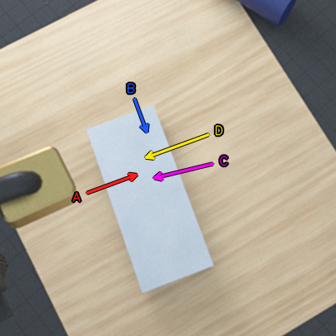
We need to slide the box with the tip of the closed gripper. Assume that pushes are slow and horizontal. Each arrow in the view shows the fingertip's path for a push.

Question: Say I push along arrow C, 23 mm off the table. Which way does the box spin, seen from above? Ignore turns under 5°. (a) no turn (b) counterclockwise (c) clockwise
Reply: b
